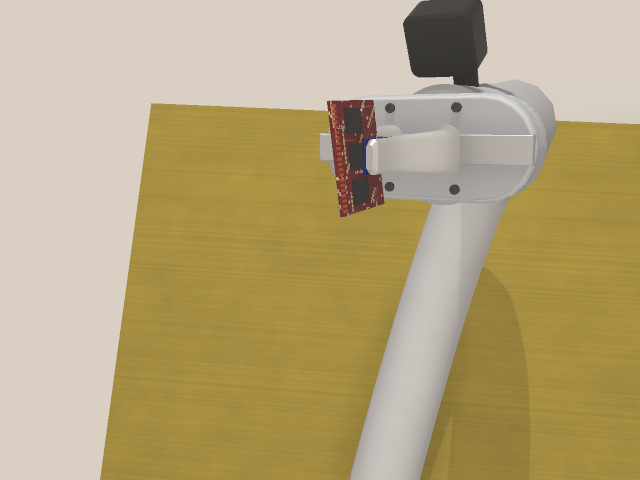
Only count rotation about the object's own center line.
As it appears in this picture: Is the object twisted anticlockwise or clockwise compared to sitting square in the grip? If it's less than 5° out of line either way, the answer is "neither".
anticlockwise

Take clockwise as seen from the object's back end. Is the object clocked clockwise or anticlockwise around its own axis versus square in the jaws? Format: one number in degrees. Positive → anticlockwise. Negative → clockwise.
-7
